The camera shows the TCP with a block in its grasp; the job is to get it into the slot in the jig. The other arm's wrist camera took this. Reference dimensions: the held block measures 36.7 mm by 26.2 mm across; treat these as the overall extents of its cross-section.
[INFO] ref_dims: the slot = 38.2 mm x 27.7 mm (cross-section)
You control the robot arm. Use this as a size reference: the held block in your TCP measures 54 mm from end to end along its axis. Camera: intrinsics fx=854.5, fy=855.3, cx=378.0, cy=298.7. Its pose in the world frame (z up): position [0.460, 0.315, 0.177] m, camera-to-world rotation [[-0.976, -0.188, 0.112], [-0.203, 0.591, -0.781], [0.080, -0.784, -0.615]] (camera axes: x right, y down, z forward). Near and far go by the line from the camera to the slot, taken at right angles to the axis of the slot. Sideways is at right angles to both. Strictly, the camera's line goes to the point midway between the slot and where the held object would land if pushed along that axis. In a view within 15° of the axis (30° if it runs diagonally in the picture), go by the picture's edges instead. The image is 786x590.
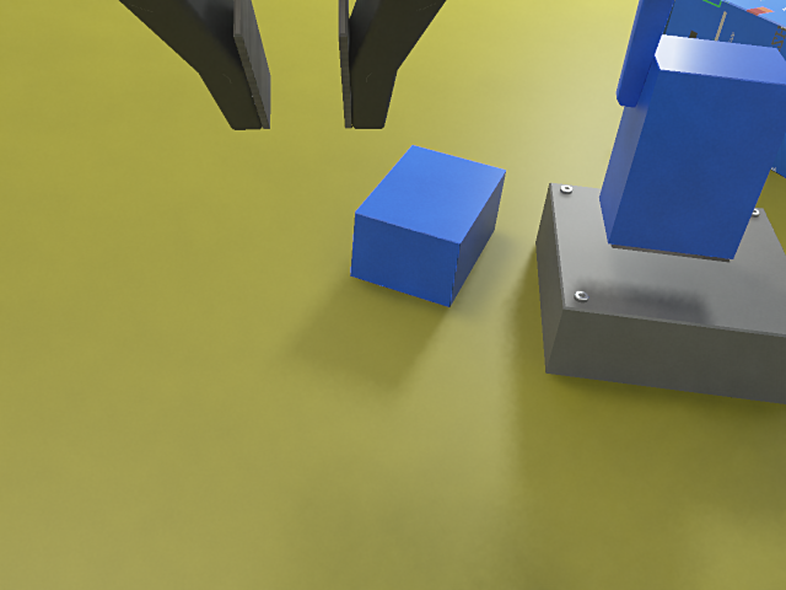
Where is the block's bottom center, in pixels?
(663, 228)
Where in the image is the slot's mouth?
(663, 231)
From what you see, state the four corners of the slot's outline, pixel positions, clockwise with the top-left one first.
(602, 203), (712, 216), (730, 262), (611, 247)
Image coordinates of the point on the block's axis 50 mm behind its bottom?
(716, 72)
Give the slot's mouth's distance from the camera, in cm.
30.3 cm
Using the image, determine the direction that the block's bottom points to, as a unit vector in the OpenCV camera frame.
[-0.08, 0.78, 0.61]
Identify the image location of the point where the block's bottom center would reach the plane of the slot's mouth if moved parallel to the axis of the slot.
(650, 265)
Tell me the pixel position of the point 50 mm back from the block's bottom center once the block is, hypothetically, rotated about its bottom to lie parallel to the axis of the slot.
(716, 72)
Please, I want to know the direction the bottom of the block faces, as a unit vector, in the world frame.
[0.00, 0.00, -1.00]
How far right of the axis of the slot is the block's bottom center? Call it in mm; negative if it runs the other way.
-0.6
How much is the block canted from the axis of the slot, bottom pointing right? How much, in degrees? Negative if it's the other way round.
0
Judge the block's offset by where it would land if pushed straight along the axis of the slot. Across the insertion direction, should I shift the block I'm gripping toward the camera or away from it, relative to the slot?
I should shift it away from the camera.
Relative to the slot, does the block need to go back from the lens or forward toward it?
Back from the lens, 22.7 mm.
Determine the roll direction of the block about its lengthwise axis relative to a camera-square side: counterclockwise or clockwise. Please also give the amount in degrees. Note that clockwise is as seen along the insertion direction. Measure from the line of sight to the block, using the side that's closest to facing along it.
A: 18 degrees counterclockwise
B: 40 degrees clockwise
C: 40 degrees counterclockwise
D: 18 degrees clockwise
A
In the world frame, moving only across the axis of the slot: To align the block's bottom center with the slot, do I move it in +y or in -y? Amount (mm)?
-y, 22.1 mm
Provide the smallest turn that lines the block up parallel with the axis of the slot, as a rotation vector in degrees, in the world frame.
[0, 0, 0]
